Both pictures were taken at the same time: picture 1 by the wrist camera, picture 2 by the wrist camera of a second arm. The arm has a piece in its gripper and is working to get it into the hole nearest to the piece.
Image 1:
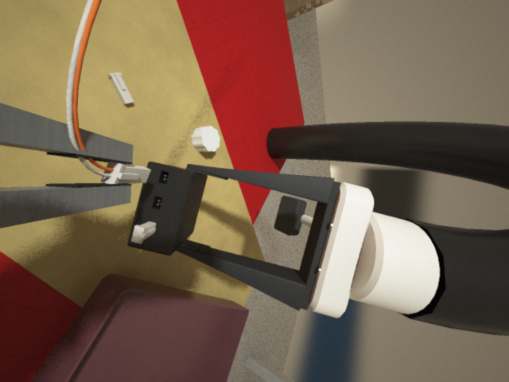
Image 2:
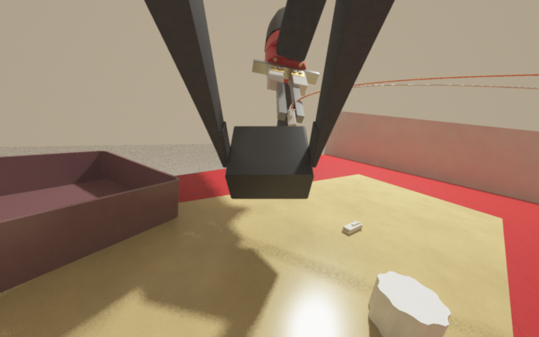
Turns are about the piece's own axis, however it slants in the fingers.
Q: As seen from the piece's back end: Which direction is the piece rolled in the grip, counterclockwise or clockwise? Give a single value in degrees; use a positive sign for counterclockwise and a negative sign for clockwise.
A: -19.0
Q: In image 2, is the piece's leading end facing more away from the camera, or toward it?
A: toward
